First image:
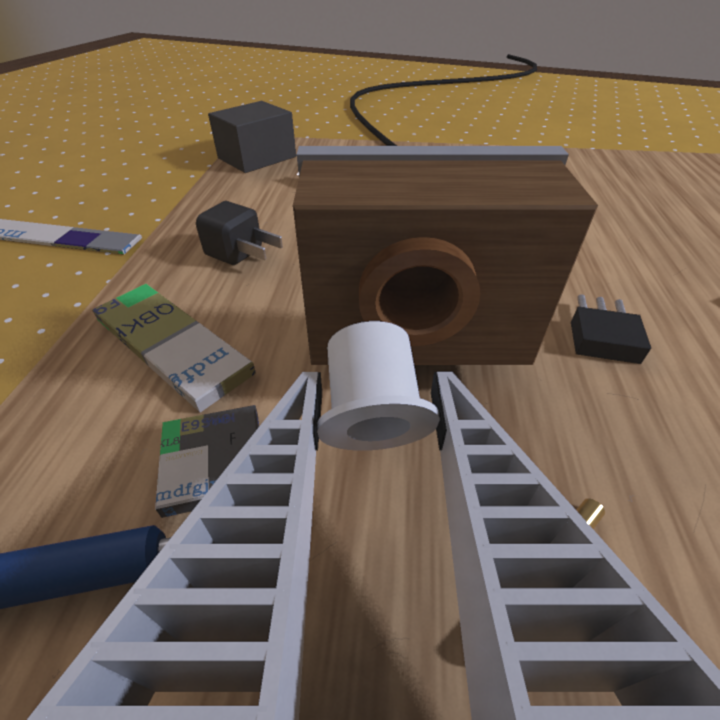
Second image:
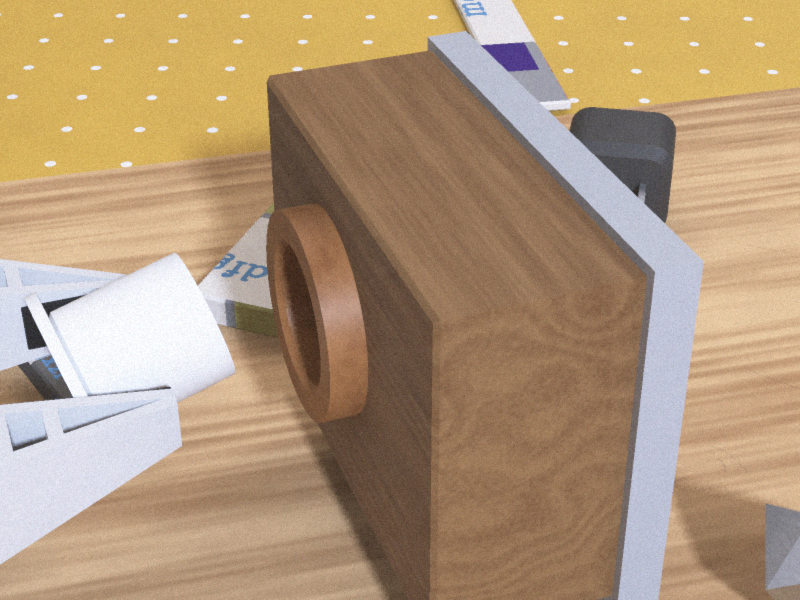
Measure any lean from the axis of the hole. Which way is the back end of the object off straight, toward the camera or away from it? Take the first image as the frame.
Away from the camera, by 15°.
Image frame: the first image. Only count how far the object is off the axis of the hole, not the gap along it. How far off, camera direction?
4.0 mm too far from the camera.
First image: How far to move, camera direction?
4.0 mm toward the camera.
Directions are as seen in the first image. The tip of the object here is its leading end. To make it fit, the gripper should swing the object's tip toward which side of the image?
Right
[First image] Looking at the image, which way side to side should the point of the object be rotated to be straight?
Right
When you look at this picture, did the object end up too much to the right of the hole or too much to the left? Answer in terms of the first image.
left
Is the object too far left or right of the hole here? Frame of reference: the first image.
left
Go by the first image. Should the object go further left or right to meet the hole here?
right
